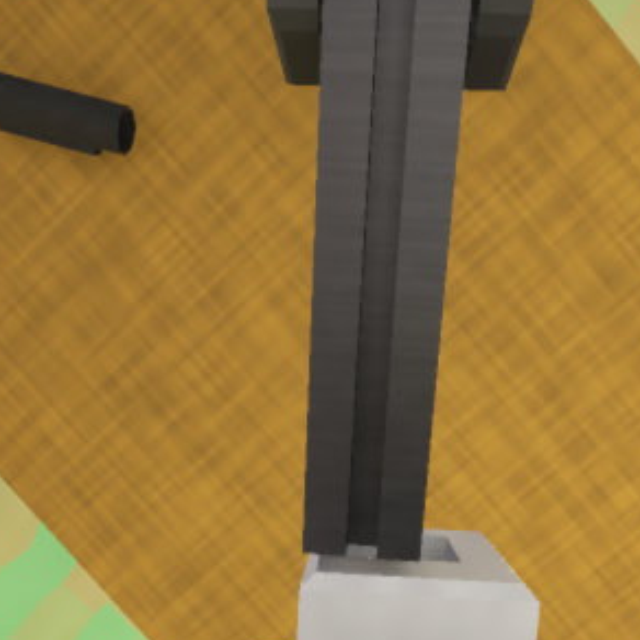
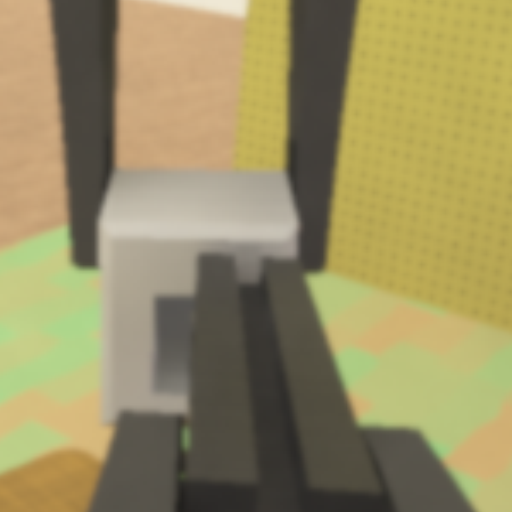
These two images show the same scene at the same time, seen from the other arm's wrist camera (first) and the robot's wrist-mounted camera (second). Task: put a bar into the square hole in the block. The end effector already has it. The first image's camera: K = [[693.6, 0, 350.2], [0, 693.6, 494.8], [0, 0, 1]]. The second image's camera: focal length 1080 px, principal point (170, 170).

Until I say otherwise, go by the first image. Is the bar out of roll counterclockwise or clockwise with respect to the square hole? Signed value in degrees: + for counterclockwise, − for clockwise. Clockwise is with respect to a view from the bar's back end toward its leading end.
-3
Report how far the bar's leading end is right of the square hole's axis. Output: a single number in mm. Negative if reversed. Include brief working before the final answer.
Leading end at (363, 536), square hole at (397, 545)
Gap along the axis ≈ 2.8 mm
Pushed straight in, it lands at (362, 556)
Its miss has a component of 34.4 px left
Scale that way ≈ 6.96 px/mm
Offset = 34.4 / 6.96 = 4.9 mm
Final answer: -4.9
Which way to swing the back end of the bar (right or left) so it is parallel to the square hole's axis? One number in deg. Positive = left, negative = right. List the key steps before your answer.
Leading end at (363, 536)
50 mm back along its center line: (389, 133)
If it were straight, that would be at (386, 148)
The difference has a component of 3.9 px right
At about 8.27 px/mm, that's 3.9 / 8.27 = 0.5 mm
Its back end leans asin(0.5 / 50) = 1° that way, so its leading end points left
Final answer: +1
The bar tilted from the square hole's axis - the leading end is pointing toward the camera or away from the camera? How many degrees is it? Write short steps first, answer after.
Leading end at (363, 536)
50 mm back along its center line: (389, 133)
If it were straight, that would be at (386, 148)
The difference has a component of 19.8 px toward the camera
At about 2.86 px/mm, that's 19.8 / 2.86 = 6.9 mm
Its back end leans asin(6.9 / 50) = 8° that way, so its leading end points away from the camera
Final answer: away, 8°
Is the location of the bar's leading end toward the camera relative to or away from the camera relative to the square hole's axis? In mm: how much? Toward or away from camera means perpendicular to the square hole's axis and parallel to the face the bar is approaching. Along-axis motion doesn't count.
toward, 8.6 mm
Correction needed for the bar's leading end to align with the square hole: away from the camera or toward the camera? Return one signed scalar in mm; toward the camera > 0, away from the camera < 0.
-8.6
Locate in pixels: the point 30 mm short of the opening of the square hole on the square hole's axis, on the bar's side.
(411, 340)
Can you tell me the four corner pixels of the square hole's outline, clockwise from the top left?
(343, 530), (446, 536), (461, 562), (340, 555)
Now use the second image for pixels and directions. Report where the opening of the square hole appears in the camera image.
(207, 346)
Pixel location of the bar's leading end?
(244, 304)
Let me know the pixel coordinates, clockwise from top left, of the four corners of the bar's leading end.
(197, 251), (299, 258), (291, 357), (190, 349)
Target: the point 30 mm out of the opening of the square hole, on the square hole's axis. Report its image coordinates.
(206, 451)
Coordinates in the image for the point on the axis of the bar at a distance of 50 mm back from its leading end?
(260, 437)
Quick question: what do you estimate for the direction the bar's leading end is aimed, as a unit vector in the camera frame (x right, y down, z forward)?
[0.04, -0.15, 0.99]
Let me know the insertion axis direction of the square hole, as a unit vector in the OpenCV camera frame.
[0.03, -0.28, 0.96]
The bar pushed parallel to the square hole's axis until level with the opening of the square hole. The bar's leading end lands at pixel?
(244, 297)
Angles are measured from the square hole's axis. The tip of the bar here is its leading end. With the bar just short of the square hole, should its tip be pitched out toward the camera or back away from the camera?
Out toward the camera
